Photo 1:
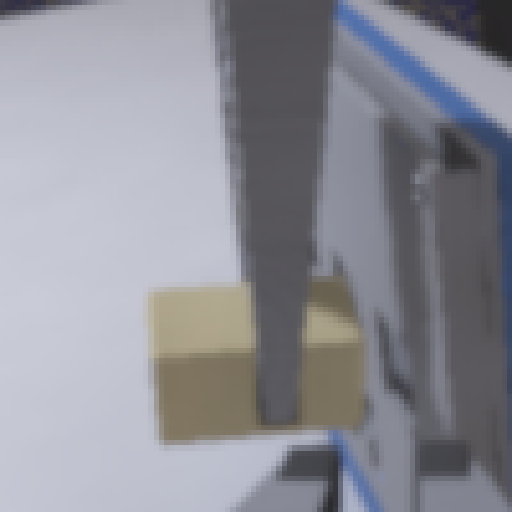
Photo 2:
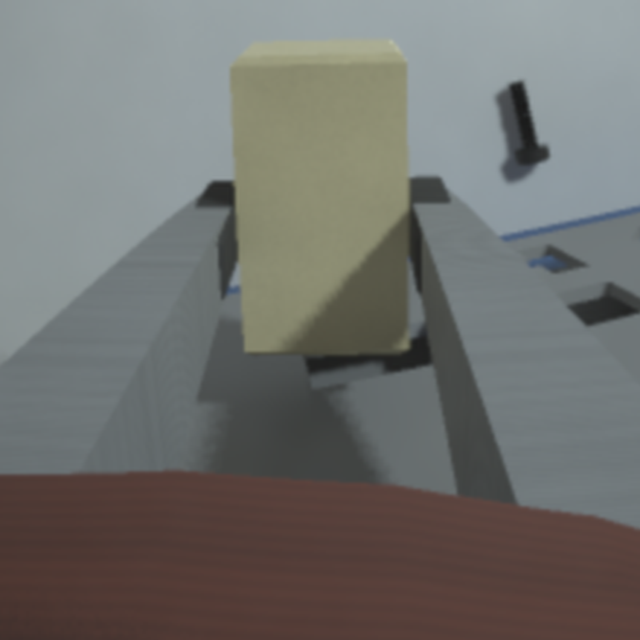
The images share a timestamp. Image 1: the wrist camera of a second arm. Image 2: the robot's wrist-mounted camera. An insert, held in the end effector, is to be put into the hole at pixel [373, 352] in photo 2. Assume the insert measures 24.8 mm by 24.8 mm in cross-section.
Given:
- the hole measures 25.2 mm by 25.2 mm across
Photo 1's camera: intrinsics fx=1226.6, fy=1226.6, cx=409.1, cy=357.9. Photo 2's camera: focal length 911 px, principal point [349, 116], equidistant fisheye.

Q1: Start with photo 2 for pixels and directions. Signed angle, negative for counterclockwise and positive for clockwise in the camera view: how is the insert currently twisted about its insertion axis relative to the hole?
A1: 8°

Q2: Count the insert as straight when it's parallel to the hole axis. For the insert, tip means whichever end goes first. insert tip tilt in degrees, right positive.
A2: -7

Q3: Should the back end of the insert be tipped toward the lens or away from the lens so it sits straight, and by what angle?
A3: Away from the lens, 6°

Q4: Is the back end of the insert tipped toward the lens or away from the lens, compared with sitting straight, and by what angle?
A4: Toward the lens, 6°

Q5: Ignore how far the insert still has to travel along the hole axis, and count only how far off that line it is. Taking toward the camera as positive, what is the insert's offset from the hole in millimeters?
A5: 15 mm

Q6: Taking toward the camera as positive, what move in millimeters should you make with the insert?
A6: -15 mm

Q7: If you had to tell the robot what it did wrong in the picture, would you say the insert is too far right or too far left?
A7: I'd say it's too far left.

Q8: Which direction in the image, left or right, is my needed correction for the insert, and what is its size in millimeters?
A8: Right, 7 mm
